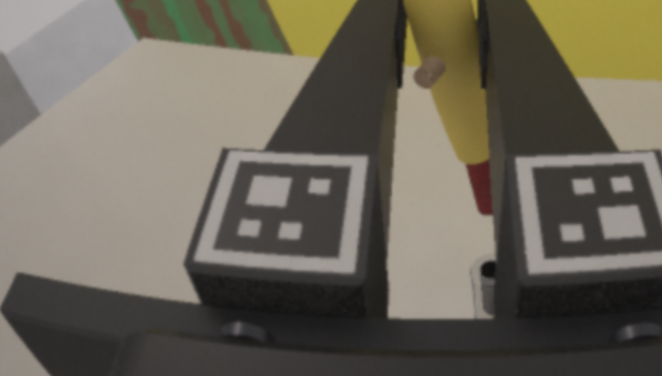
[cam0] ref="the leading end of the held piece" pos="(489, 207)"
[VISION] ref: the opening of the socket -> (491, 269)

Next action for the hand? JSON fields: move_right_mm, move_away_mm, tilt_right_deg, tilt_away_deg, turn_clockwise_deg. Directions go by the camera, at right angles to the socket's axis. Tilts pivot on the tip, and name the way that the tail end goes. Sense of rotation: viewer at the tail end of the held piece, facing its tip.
{"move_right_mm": -0.5, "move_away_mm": 1.3, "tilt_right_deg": 8, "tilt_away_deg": -4, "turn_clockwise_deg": 0}
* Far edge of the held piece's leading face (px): (489, 199)
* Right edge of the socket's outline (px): (504, 268)
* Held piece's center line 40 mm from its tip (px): (447, 39)
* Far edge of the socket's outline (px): (491, 260)
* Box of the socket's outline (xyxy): [479, 260, 504, 278]
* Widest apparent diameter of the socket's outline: 25 px
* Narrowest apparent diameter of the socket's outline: 19 px
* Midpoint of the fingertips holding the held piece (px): (442, 1)
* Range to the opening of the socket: 15.9 cm
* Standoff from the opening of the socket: 22.3 mm
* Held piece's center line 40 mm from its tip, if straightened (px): (478, 43)
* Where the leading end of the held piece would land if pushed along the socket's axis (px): (494, 273)
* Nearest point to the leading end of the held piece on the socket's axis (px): (487, 203)
